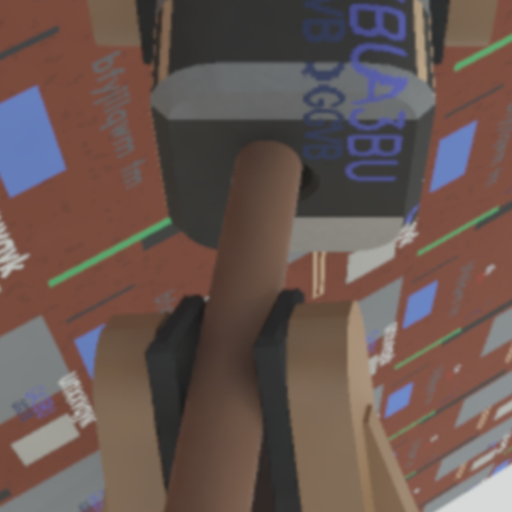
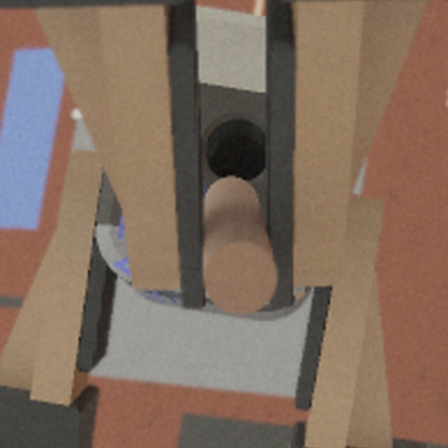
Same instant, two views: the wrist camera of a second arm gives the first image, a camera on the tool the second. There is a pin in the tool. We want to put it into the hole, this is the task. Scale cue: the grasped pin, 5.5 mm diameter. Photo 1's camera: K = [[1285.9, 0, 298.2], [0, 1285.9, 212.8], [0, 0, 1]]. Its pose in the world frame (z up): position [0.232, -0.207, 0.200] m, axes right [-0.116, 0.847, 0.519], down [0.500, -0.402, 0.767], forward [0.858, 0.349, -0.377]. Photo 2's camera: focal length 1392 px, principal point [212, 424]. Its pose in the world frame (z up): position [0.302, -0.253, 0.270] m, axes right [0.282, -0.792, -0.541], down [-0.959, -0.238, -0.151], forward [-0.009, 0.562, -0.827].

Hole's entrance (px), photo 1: [275, 182]
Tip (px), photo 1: [268, 165]
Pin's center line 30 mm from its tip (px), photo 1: [216, 458]
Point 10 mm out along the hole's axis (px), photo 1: [274, 282]
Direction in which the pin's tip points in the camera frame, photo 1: [0.10, -0.68, 0.73]
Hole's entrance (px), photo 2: [237, 150]
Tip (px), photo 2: [231, 204]
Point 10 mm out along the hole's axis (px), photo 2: [234, 128]
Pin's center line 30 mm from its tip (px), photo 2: [237, 257]
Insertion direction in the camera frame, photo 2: [0.05, 0.00, 1.00]
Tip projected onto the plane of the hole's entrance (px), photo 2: [232, 207]
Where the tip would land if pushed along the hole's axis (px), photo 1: [269, 145]

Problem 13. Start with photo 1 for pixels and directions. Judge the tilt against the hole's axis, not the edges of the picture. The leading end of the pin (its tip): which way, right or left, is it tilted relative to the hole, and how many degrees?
Right, 6°

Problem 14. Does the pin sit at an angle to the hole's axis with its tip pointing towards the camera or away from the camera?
Away

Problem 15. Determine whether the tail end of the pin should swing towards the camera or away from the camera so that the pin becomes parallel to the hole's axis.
Away

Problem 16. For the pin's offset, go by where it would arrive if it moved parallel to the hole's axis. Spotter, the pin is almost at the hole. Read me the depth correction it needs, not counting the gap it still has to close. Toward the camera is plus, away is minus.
-5.9 mm

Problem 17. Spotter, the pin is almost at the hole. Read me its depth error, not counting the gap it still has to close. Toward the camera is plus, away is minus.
+5.9 mm

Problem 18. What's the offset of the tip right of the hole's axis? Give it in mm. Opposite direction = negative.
-0.6

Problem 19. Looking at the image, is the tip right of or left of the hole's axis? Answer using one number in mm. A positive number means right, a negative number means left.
-0.6

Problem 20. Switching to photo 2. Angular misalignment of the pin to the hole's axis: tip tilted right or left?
Left

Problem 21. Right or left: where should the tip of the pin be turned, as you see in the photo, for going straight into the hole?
right
